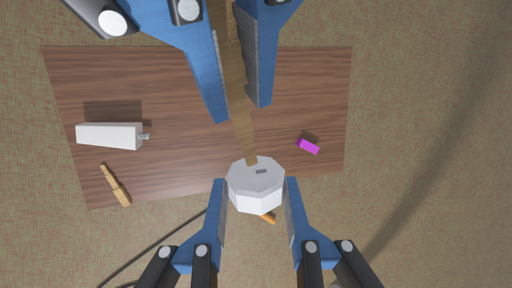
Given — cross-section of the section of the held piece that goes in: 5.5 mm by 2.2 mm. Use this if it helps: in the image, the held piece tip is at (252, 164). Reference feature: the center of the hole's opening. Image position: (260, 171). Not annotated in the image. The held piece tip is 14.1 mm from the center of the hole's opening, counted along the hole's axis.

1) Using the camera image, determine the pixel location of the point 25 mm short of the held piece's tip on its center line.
(241, 118)

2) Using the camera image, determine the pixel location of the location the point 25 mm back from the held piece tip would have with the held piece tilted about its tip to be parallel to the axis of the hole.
(249, 119)

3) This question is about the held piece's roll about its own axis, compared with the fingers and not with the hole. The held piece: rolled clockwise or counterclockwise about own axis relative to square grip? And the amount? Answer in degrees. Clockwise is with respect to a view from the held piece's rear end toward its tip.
Hard to tell from this view: somewhere between 11.0° clockwise and 24.0° counterclockwise. I'd look again from closer, or from another side.

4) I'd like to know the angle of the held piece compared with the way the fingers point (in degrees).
20.3

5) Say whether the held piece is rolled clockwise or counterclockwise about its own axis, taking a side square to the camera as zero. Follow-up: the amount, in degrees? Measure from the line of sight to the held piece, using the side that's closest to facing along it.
Unclear from this view: somewhere between 21.0° clockwise and 14.0° counterclockwise. I'd look again from closer, or from another side.

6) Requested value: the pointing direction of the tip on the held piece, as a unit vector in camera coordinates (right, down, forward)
[0.18, 0.83, 0.53]

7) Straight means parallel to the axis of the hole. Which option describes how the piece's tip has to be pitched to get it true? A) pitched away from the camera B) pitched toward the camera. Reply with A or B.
A

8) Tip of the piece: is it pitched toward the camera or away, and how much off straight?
Toward, 3.8°

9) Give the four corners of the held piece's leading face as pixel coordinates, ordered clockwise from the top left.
(247, 164), (256, 161), (257, 163), (248, 166)

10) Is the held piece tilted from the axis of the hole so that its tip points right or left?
right

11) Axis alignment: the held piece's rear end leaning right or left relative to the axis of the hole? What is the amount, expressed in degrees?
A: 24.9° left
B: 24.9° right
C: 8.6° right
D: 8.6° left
D

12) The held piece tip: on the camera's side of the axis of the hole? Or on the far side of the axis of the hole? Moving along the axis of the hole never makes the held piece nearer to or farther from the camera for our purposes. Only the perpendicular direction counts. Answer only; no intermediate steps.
camera's side

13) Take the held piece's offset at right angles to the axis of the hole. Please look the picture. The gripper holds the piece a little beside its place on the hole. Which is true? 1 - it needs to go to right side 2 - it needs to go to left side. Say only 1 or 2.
1

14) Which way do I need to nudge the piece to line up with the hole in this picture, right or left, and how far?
Right, 4.4 mm

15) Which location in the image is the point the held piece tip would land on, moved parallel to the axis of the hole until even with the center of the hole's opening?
(253, 183)

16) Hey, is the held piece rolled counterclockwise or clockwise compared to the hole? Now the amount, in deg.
Hard to tell from this view: somewhere between 1.0° clockwise and 34.0° counterclockwise. A closer look or another angle would help.

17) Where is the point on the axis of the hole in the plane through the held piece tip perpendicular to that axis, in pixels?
(260, 151)
